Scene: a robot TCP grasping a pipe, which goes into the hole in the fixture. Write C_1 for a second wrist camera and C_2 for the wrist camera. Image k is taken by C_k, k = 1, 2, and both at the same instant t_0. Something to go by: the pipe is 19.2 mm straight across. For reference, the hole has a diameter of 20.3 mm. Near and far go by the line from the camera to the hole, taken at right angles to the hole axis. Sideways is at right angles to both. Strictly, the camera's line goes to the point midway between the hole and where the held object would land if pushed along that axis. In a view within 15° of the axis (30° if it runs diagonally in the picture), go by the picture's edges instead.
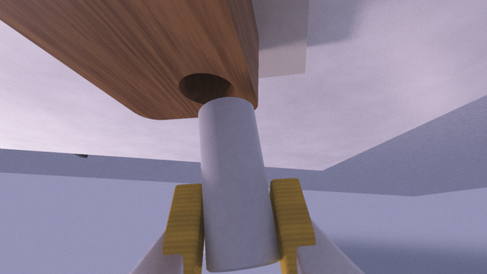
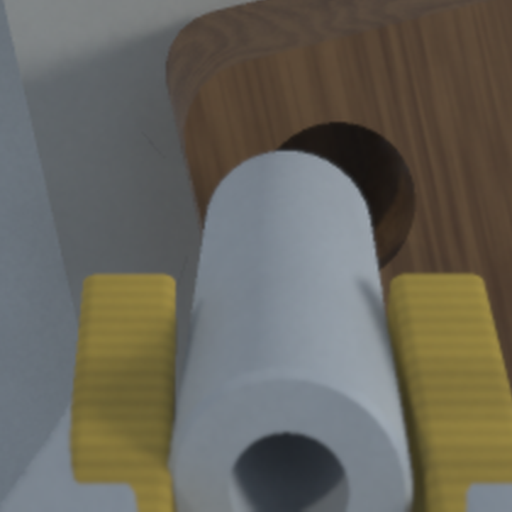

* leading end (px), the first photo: (226, 113)
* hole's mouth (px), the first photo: (207, 90)
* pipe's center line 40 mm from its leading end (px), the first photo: (241, 240)
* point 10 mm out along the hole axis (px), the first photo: (204, 115)
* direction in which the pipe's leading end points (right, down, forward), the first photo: [-0.13, -0.90, 0.43]
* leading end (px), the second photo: (287, 231)
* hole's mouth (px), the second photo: (335, 203)
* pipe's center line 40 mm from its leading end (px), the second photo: (288, 443)
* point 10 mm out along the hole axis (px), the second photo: (353, 233)
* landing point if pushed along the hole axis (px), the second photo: (275, 205)
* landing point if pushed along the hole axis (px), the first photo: (228, 91)
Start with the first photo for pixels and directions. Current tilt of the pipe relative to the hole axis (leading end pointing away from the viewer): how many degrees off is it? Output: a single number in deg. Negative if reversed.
+6
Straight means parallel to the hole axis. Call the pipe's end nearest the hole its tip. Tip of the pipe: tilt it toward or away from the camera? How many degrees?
Toward, 6°
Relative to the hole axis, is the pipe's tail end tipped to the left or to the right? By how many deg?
right, 9°
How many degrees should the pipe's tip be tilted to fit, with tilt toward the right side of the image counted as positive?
9°
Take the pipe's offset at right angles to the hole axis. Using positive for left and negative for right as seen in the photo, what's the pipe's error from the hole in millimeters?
-7 mm
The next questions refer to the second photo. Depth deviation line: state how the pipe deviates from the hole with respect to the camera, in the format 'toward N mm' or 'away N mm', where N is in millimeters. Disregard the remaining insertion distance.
toward 4 mm
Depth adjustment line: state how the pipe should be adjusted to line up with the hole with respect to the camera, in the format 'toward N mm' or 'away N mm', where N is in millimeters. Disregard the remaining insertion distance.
away 4 mm
